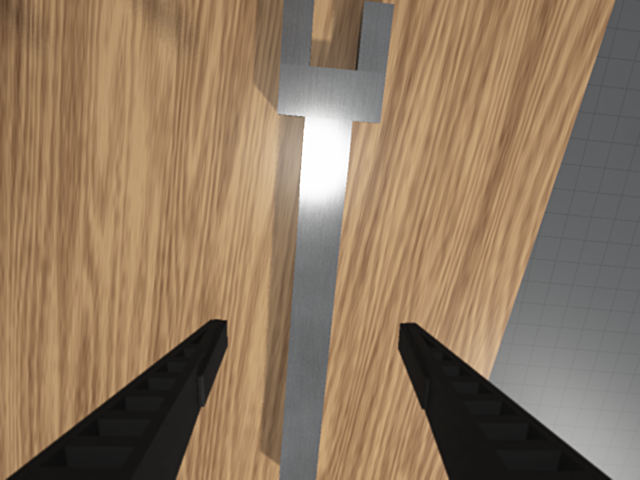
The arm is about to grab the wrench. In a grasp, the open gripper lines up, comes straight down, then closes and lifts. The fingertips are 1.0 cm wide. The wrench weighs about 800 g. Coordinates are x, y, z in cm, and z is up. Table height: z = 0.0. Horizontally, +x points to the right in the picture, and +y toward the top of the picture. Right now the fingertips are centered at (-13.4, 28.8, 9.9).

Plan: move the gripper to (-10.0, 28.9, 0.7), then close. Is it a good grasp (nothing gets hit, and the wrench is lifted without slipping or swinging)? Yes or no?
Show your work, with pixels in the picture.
Open fingertips: (321, 252) and (426, 254)
Their height above the table: 0.7 cm
Way in: a finger hits the wrench at (319, 264).
Answer: No

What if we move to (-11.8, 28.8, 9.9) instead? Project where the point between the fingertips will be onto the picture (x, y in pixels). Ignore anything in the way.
(359, 333)

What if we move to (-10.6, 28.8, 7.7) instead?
(384, 307)

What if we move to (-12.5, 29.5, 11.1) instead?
(341, 331)

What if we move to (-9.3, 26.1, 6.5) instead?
(405, 352)
